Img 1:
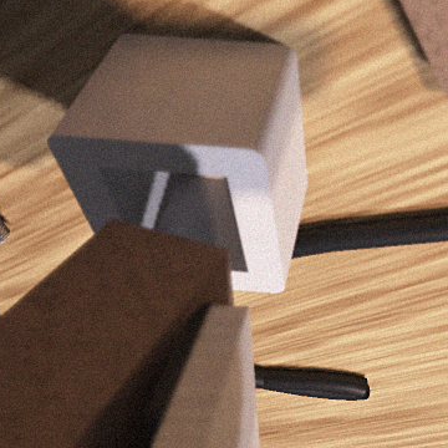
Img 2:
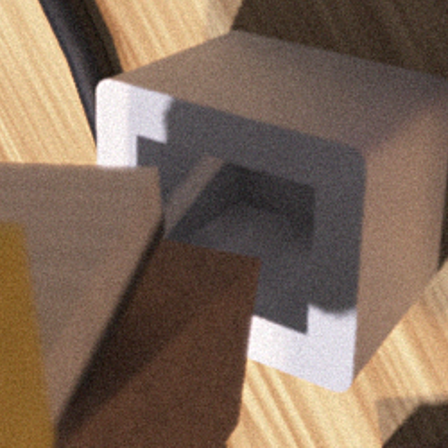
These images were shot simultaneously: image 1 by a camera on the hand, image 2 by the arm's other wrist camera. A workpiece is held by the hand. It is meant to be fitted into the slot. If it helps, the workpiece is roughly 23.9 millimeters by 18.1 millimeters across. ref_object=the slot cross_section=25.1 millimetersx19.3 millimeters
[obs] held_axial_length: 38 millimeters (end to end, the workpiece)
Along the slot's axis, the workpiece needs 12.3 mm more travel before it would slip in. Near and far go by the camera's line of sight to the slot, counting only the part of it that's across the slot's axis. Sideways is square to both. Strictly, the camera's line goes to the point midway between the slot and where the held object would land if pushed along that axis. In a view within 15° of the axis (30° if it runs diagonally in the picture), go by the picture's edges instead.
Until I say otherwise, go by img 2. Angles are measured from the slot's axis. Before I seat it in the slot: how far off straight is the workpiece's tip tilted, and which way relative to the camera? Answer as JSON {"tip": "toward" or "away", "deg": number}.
{"tip": "away", "deg": 18.6}
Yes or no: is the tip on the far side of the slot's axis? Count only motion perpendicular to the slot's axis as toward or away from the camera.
Yes
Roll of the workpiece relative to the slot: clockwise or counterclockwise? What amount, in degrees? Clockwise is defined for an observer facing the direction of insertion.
0.3° counterclockwise
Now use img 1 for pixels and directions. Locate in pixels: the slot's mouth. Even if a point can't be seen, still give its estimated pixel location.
[180, 224]
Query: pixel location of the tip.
[181, 294]
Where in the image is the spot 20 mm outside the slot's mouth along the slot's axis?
[133, 339]
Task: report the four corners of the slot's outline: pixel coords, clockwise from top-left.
[97, 166], [227, 176], [248, 272], [141, 263]
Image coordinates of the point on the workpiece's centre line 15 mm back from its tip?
[113, 376]
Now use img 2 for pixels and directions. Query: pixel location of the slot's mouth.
[220, 233]
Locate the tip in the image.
[145, 317]
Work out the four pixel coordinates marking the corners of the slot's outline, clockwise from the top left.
[135, 133], [315, 187], [307, 336], [137, 272]
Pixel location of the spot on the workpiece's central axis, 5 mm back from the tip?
[121, 337]
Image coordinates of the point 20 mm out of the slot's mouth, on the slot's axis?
[92, 326]
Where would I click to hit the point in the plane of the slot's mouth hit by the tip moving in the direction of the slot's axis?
[216, 262]
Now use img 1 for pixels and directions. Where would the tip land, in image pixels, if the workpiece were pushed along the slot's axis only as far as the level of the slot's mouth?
[205, 228]
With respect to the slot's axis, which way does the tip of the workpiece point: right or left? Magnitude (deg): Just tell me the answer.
17.1° right
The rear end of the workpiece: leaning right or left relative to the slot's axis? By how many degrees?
17.1° left
